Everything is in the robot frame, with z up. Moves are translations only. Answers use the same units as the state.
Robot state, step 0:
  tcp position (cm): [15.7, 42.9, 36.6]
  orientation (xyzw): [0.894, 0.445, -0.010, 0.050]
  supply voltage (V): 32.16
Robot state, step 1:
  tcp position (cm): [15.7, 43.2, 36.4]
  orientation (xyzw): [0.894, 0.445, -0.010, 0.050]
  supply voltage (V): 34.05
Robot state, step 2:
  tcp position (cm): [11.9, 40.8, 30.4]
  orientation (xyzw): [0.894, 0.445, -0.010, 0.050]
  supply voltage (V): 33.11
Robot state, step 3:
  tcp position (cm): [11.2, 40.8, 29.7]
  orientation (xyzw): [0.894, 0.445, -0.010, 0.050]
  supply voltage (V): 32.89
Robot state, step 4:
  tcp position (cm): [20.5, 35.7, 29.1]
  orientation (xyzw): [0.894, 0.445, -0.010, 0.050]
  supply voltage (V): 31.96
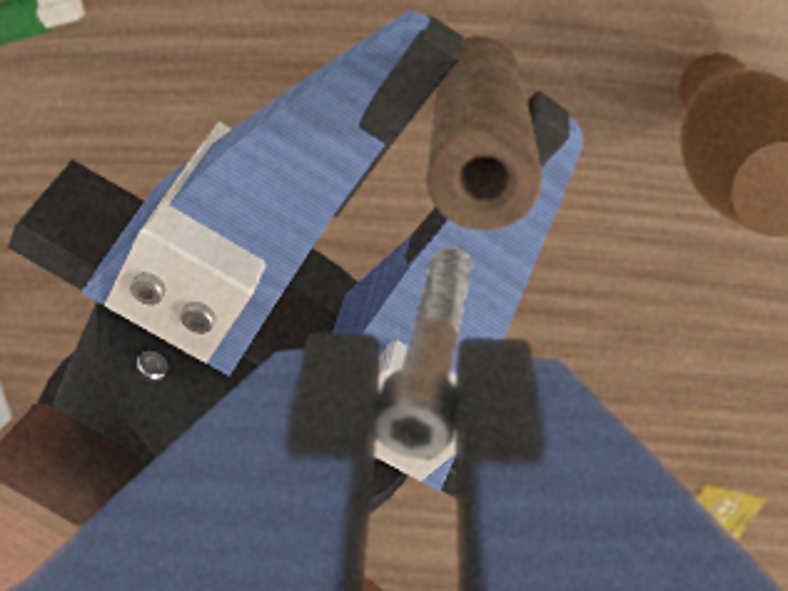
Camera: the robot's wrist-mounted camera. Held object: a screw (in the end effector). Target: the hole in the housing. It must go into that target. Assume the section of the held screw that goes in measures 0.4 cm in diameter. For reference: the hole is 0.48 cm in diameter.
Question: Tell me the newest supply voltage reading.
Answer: 31.96 V

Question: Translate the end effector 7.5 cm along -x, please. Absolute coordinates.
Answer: [13.0, 35.7, 29.1]
